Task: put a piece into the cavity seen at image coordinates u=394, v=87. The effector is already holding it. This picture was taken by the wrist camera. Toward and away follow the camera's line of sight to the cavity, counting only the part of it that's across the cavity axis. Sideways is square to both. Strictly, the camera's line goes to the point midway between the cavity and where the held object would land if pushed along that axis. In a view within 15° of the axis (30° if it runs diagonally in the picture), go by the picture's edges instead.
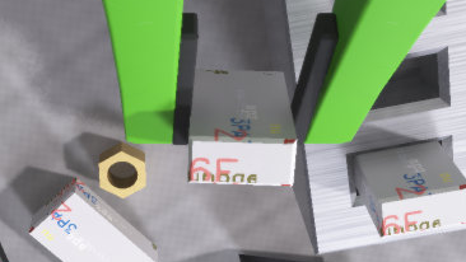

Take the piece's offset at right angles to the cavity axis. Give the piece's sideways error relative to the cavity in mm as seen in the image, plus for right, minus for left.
-22.3 mm
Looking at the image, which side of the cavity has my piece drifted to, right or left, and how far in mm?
Left, 22.3 mm
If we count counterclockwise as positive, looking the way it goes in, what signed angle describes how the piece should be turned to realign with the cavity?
11°
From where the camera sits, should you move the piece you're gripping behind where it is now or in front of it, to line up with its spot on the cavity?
Behind
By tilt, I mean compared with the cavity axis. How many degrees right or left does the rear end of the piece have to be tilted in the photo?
4° right.
